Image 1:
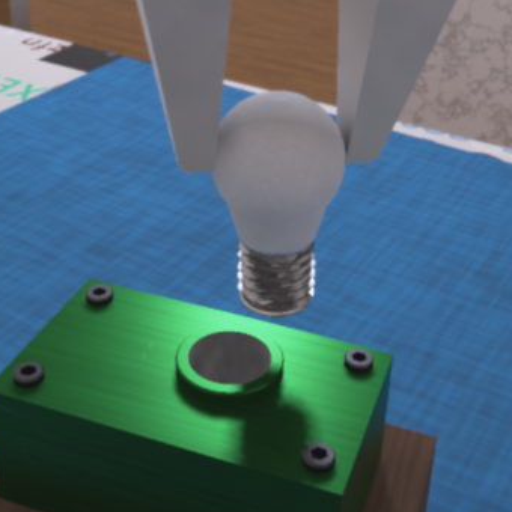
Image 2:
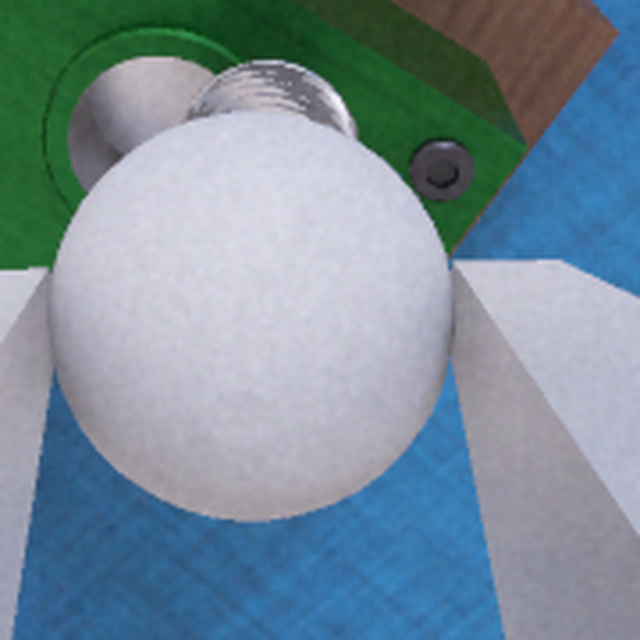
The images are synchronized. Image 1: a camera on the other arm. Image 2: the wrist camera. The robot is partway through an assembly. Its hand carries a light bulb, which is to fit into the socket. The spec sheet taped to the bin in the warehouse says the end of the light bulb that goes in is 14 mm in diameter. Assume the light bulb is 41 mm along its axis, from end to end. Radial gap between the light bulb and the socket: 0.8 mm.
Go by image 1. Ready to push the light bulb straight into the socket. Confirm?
Not yet. Shift the light bulb 8.1 mm to the left and 5.8 mm toward the viewer. Then slide it straight in.
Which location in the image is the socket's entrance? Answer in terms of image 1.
(229, 356)
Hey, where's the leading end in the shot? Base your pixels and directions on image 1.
(276, 296)
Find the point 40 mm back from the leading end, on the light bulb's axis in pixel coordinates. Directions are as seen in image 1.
(278, 100)
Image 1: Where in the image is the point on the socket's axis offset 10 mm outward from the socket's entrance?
(231, 312)
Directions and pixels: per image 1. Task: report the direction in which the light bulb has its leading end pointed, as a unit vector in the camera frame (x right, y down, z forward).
[-0.01, 0.91, 0.42]
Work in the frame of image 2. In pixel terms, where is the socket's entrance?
(159, 144)
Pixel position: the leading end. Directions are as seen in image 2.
(268, 142)
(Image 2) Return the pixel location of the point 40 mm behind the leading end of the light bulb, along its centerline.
(241, 412)
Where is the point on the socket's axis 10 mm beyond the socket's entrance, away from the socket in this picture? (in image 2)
(150, 188)
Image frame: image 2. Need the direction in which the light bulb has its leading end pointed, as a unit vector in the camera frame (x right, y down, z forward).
[0.06, -0.38, 0.92]
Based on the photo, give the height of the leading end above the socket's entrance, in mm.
9.6 mm
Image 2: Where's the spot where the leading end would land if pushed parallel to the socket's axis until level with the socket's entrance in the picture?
(268, 102)
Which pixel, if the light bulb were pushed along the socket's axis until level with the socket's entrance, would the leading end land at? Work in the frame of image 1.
(273, 338)
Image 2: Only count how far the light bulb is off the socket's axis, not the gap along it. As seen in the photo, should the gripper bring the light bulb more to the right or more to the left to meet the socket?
It should bring it more to the left.
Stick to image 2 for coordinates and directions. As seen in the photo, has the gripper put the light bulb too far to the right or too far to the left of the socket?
It has put it too far to the right.
